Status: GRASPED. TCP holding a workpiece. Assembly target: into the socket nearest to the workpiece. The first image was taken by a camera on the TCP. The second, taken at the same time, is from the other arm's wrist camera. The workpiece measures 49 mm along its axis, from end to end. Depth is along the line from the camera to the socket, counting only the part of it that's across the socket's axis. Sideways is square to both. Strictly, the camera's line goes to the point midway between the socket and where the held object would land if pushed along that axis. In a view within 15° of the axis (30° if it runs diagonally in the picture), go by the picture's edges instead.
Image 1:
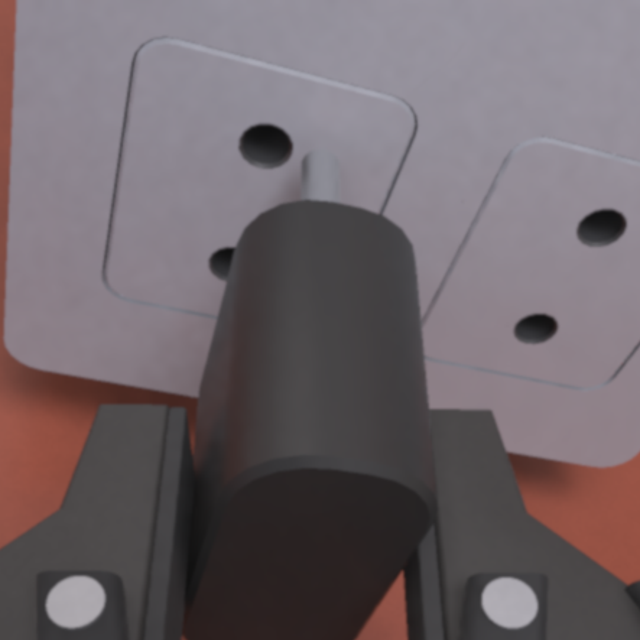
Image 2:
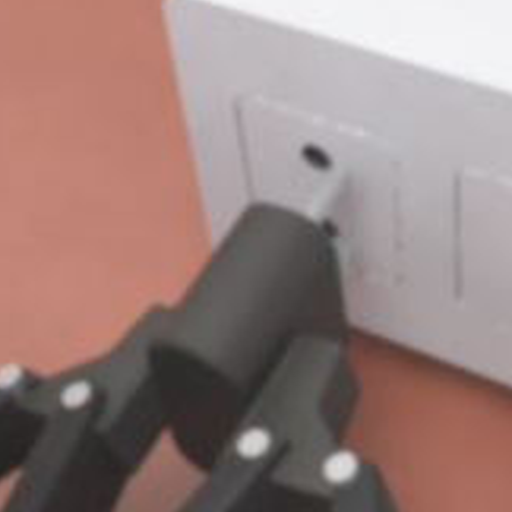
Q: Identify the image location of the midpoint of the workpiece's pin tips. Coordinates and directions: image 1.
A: x=300, y=224

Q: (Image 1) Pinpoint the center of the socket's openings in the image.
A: x=248, y=209

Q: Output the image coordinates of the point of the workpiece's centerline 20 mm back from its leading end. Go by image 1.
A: x=299, y=346

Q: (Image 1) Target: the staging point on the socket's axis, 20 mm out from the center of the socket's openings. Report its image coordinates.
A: x=239, y=328

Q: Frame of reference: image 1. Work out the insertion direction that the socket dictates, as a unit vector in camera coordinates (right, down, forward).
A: [-0.02, -0.79, 0.61]

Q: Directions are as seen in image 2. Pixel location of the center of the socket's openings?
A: x=320, y=193

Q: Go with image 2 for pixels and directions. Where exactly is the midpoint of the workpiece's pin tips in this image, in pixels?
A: x=346, y=207

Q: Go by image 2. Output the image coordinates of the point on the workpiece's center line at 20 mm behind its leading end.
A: x=292, y=288

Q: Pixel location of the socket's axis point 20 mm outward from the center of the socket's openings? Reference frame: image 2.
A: x=265, y=271

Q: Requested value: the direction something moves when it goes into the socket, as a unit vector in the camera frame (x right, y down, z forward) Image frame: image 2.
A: [0.46, -0.65, 0.61]

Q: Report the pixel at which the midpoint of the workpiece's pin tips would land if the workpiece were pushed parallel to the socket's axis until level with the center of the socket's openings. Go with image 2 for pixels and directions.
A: x=350, y=200

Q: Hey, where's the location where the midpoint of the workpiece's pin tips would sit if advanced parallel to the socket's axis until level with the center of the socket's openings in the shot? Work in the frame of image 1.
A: x=300, y=214

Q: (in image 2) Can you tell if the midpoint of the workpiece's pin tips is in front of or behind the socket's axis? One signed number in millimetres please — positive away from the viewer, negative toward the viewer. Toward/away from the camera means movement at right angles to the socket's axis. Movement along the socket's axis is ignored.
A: -3.7

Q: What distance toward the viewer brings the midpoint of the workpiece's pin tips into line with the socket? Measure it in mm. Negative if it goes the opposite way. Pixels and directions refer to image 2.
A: -3.7

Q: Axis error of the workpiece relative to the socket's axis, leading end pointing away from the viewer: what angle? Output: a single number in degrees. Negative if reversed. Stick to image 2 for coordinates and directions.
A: 0

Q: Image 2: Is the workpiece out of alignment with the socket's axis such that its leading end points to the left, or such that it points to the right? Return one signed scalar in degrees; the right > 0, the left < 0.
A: -1

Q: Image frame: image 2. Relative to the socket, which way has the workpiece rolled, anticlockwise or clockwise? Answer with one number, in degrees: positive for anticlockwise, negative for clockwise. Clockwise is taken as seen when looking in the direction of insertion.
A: 1

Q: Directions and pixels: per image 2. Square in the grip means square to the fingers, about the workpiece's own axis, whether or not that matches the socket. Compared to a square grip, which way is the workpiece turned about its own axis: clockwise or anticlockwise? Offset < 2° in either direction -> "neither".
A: Clockwise
